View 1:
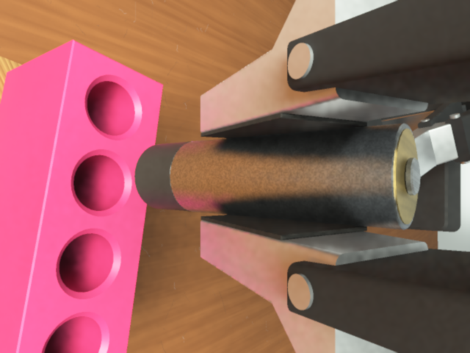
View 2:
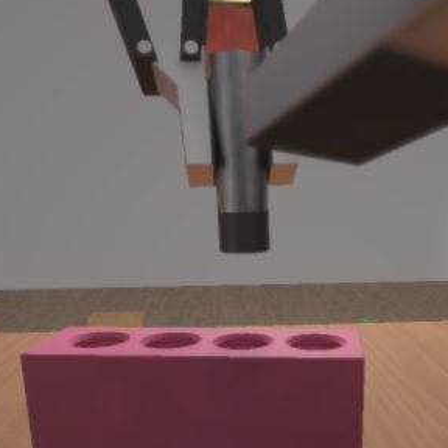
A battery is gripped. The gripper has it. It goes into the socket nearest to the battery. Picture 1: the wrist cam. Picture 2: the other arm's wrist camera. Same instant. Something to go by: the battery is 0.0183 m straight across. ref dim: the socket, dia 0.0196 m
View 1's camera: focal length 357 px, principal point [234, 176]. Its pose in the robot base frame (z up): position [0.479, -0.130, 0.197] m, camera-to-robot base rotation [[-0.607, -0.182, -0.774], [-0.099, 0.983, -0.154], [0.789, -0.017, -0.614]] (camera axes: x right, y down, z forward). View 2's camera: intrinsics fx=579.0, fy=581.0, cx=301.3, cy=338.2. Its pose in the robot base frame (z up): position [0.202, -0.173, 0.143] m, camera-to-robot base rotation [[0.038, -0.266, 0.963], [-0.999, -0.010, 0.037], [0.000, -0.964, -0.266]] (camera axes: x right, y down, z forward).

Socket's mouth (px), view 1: [103, 182]
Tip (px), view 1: [160, 176]
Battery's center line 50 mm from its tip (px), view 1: [326, 176]
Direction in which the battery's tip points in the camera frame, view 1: [-0.79, 0.00, 0.62]
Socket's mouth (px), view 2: [243, 340]
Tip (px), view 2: [244, 251]
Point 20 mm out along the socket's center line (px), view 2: [241, 287]
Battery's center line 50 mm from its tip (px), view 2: [238, 103]
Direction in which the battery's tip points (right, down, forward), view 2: [0.02, 0.96, 0.26]
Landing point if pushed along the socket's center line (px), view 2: [247, 338]
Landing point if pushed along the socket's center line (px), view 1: [96, 178]
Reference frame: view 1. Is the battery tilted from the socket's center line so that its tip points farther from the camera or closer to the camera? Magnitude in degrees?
0°
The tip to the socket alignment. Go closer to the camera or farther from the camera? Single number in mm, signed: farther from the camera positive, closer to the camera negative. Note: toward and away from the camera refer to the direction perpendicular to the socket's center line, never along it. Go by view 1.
3
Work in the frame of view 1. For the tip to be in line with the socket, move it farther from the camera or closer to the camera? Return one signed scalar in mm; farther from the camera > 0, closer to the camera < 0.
3
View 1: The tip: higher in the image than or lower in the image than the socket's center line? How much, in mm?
Higher, 2 mm
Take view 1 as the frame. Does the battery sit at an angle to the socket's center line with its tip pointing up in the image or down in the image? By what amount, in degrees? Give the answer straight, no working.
Up, 1°
